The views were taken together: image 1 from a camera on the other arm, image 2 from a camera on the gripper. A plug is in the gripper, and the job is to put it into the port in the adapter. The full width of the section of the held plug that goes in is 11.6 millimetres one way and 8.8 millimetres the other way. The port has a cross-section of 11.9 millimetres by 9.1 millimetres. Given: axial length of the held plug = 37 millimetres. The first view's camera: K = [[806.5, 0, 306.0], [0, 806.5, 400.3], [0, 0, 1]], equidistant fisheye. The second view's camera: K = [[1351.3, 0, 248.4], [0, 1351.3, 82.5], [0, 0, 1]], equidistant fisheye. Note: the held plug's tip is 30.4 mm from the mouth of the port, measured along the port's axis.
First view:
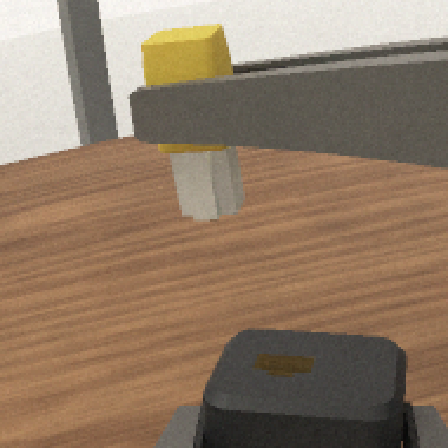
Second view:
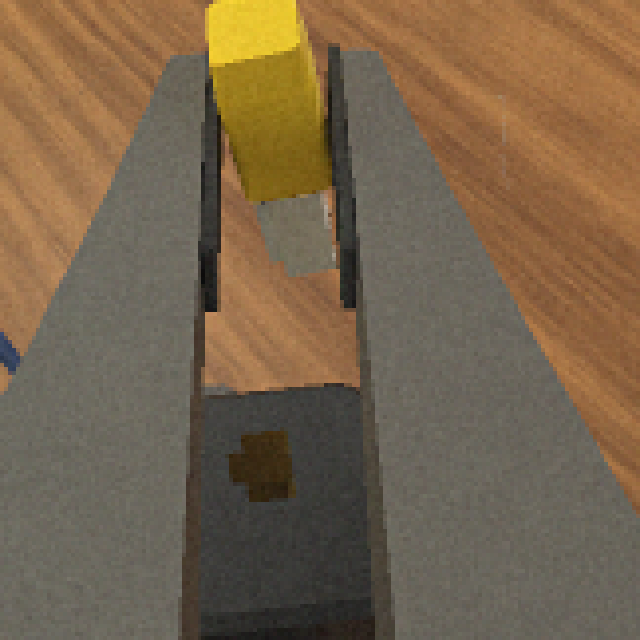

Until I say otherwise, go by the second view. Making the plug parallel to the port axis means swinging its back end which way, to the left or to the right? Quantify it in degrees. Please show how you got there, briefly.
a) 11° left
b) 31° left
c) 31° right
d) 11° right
Leading end at (309, 243)
30 mm back along its center line: (264, 71)
If it were straight, that would be at (311, 79)
The difference has a component of 46.9 px to the left
At about 8.28 px/mm, that's 46.9 / 8.28 = 5.7 mm
Its back end leans asin(5.7 / 30) = 11° that way, so its leading end points to the right
Answer: d
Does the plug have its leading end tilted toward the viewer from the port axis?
Yes
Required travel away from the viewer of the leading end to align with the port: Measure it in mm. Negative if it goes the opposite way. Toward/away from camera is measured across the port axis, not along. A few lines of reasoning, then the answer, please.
The second view: leading end at (309, 243), port at (268, 465)
The first view: leading end at (213, 208), port at (284, 363)
Let g be the gap along the axis, d the offset away from the second view's camera, and s the offset to the right in the second view
s ≈ 5.9 mm
In the second view it looks 29.8 mm out along the axis: 0.52 g + 0.85 d - 0.02 s = 29.8
In the first view it looks 31.6 mm out along the axis: 0.88 g + 0.13 d + 0.45 s = 31.6
Solving: g = 30.4 mm, d = 16.6 mm
Answer: -16.6
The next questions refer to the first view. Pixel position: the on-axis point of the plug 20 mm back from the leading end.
(197, 117)
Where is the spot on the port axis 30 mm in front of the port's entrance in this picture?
(283, 225)
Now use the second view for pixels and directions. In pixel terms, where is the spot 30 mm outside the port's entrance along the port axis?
(265, 342)
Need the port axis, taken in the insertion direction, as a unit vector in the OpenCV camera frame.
[0.02, 0.74, 0.67]
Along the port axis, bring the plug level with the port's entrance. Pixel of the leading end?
(307, 373)
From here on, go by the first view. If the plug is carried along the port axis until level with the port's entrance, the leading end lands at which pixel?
(219, 341)
